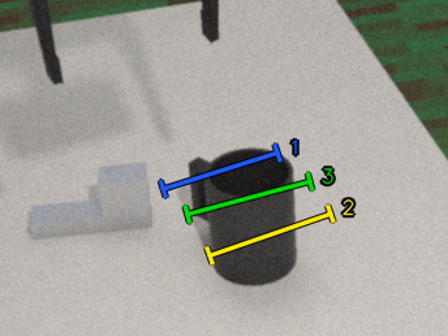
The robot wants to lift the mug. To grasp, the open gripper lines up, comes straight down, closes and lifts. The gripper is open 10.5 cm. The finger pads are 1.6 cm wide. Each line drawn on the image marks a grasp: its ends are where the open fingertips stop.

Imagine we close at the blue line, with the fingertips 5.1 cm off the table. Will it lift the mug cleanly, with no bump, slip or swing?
Yes
